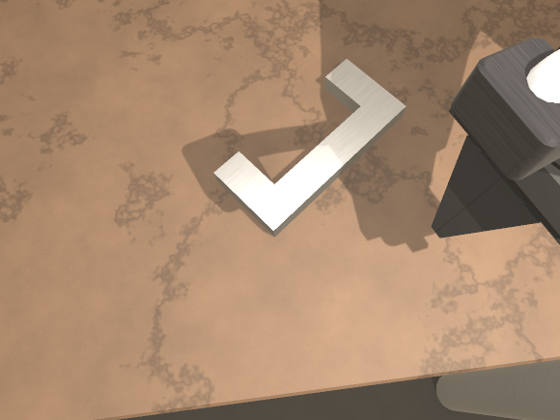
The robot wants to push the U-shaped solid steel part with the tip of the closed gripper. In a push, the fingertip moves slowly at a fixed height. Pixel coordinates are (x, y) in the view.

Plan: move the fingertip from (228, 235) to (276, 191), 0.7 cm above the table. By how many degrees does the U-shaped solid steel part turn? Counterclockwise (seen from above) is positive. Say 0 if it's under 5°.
0
